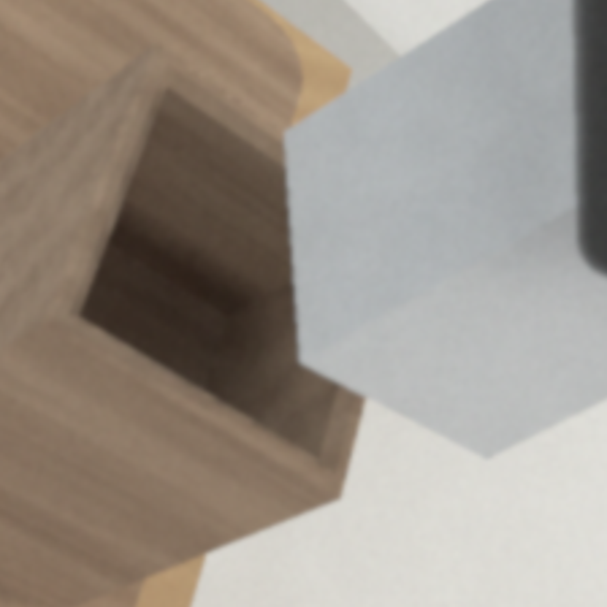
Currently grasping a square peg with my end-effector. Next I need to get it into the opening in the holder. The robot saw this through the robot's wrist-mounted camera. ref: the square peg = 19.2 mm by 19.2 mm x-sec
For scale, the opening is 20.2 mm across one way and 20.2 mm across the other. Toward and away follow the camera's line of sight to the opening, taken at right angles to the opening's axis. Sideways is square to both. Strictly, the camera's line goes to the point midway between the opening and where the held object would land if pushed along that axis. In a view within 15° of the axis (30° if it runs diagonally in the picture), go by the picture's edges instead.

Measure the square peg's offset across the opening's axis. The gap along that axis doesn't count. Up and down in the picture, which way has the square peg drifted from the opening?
Down

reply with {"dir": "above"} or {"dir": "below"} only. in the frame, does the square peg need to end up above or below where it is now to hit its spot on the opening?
{"dir": "above"}

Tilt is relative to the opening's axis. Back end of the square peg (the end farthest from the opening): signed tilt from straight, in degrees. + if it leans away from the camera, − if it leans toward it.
14°

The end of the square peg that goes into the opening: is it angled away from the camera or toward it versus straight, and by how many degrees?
Toward the camera, 14°

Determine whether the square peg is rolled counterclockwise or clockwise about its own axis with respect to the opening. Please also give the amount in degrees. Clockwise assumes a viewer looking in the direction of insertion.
Counterclockwise, 12°

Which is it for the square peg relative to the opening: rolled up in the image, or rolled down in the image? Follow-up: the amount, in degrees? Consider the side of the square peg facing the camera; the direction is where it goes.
Down, 12°

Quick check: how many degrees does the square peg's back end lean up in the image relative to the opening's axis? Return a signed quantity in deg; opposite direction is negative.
2

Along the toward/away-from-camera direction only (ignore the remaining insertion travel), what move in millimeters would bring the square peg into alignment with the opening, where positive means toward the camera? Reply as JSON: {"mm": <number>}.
{"mm": 5.1}

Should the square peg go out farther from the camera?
No

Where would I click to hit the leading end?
[386, 297]

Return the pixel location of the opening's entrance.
[250, 266]

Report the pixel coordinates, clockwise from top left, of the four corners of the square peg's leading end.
[284, 132], [456, 243], [487, 460], [300, 362]

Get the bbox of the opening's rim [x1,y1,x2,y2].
[86, 80, 387, 455]

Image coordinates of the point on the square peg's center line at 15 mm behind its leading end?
[555, 200]

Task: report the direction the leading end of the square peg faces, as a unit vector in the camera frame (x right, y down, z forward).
[-0.79, 0.45, 0.42]

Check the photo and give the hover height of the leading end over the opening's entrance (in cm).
0.52 cm

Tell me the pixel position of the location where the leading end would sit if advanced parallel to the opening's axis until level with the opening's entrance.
[340, 320]

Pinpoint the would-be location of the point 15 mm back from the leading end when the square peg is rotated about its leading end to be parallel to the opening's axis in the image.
[534, 221]

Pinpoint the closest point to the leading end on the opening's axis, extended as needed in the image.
[295, 240]
